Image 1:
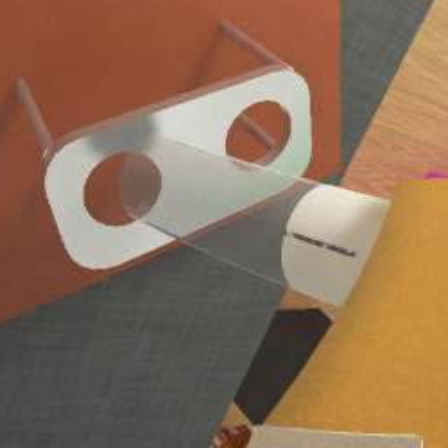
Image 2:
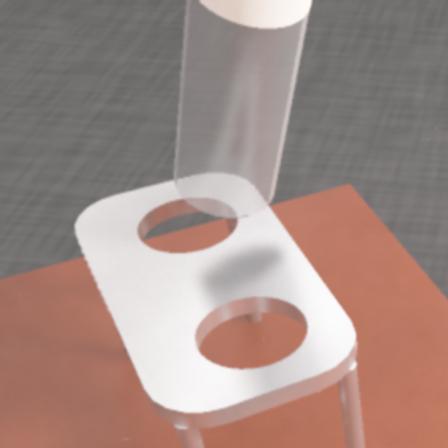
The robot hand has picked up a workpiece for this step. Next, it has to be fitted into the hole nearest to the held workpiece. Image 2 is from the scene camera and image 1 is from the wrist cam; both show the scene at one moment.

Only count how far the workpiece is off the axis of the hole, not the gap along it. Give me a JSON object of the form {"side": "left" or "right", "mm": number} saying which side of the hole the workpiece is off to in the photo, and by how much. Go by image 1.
{"side": "right", "mm": 9.5}

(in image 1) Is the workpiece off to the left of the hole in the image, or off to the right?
It's off to the right.

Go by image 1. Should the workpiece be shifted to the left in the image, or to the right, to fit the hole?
It should be shifted to the left.

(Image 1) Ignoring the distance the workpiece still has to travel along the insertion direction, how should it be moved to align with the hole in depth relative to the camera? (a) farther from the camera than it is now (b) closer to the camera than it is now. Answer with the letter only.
a

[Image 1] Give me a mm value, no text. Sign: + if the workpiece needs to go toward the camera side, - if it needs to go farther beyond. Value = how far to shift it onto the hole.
-8.1

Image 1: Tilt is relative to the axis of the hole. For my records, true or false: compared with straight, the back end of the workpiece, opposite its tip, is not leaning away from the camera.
True

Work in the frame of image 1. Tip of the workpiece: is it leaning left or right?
Left.

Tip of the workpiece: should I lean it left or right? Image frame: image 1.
Right.
